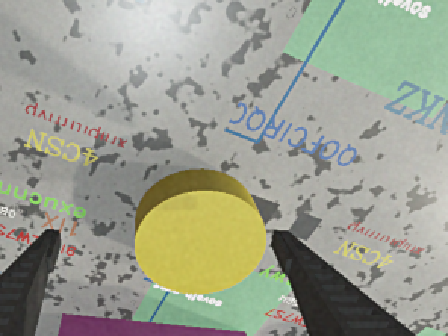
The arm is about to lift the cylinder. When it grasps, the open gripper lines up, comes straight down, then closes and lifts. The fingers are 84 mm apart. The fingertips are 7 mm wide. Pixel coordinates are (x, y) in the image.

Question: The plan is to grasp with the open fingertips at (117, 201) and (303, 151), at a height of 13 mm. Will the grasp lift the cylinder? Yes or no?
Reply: No
